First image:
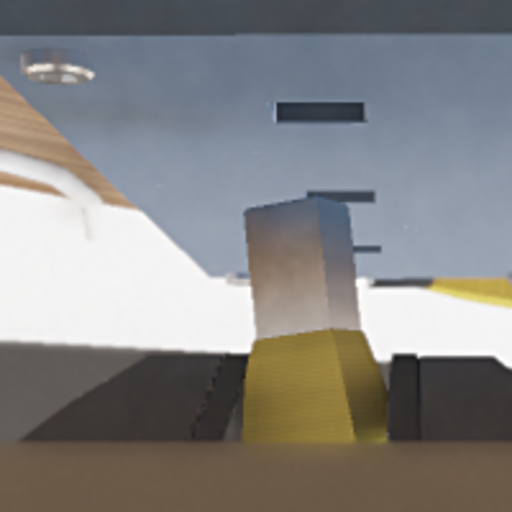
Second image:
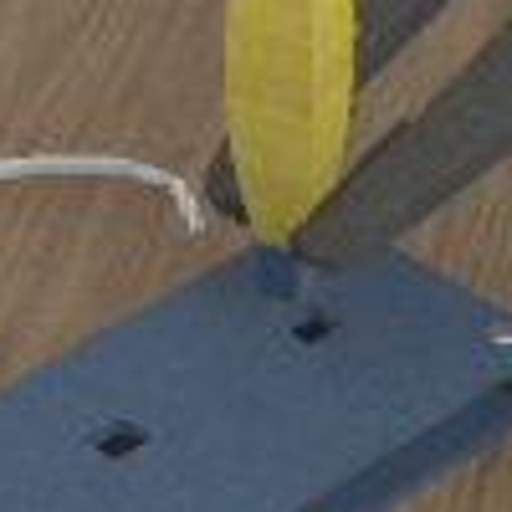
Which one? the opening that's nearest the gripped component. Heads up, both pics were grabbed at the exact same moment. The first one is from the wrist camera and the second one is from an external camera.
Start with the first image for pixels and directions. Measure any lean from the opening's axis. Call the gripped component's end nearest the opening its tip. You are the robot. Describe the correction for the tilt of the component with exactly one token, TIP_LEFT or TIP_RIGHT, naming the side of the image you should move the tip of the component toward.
TIP_RIGHT
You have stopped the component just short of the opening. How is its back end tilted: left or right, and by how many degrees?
Right, 6°
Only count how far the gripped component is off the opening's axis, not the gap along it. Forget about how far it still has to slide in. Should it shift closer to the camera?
Yes
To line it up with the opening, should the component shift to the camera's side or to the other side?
the camera's side
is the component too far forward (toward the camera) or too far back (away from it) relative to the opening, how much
too far back, 2.8 mm
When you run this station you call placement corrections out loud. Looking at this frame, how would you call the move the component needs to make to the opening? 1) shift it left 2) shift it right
2
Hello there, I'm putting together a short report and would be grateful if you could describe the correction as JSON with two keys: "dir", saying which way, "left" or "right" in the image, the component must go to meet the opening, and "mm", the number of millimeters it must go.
{"dir": "right", "mm": 1.7}
